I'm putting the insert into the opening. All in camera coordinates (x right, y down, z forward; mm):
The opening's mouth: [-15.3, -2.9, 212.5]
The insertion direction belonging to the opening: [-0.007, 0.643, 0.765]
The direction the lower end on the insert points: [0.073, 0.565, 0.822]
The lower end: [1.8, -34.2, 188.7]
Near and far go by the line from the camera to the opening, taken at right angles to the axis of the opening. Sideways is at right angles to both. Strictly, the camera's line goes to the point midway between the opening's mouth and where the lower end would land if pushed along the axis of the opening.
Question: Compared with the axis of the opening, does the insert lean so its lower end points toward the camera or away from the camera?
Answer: away
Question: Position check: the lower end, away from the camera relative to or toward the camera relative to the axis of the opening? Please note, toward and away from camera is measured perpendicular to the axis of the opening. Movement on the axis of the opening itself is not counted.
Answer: away
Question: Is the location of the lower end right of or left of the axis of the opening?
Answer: right
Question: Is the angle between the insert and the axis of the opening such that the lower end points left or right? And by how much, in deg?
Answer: right, 4.8 degrees
